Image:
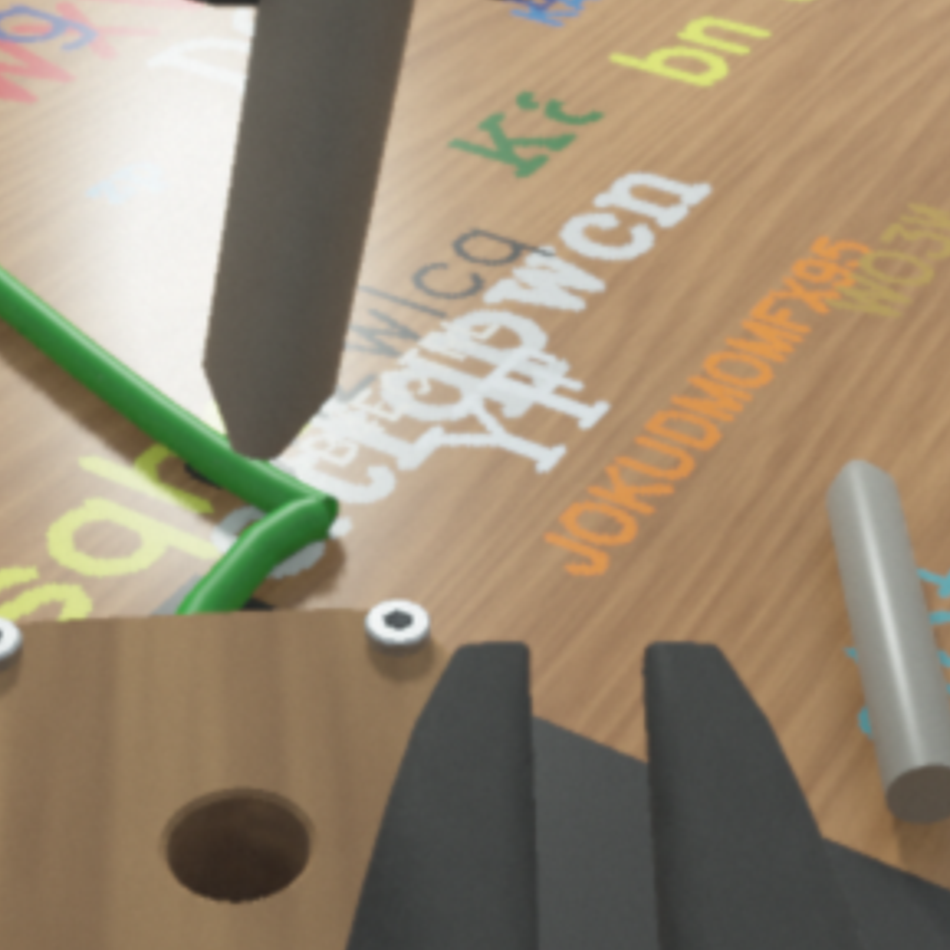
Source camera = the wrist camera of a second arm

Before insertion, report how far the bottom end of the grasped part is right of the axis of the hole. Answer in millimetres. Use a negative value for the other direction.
3.0
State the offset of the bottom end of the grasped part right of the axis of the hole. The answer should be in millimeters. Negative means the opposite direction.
3.0
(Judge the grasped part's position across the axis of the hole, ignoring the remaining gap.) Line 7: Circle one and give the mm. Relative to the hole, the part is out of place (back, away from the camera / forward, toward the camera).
Back, away from the camera, 1.0 mm
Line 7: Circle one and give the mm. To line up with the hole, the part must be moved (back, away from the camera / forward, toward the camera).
Forward, toward the camera, 1.0 mm
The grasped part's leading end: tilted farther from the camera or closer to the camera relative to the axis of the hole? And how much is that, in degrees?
closer, 6°
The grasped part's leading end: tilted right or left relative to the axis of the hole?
left
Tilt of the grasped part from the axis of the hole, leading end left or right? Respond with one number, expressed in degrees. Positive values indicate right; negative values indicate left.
-11
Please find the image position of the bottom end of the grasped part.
(256, 447)
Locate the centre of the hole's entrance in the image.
(238, 844)
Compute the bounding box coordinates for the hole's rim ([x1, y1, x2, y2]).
[166, 792, 310, 898]
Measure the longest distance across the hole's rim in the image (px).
145 px
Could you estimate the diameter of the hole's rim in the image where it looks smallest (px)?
105 px
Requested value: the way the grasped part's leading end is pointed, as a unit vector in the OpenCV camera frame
[-0.22, 0.78, 0.59]
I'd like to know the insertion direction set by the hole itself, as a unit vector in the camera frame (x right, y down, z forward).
[-0.04, 0.71, 0.70]
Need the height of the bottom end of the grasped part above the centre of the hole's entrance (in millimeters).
37.7 mm
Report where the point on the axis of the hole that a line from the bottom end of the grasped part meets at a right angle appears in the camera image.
(211, 457)
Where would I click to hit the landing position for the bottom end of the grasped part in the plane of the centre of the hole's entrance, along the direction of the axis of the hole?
(275, 833)
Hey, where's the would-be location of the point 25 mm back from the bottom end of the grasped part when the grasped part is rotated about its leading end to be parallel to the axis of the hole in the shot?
(238, 83)
